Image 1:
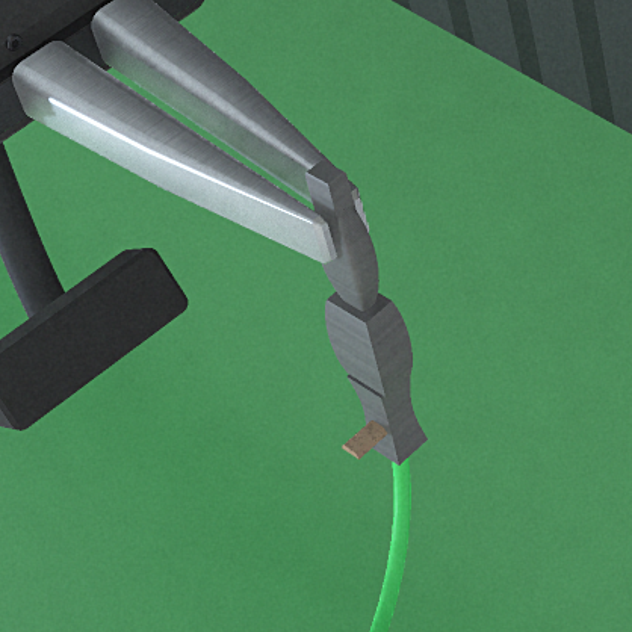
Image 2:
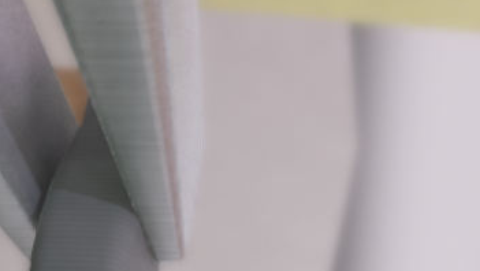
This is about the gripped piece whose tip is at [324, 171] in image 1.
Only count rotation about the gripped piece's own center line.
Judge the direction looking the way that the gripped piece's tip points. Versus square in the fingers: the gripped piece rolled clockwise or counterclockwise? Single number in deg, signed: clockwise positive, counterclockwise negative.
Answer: 4

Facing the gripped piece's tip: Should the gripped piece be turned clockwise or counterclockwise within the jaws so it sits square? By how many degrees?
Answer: clockwise, 4°

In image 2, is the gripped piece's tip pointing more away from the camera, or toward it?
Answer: away
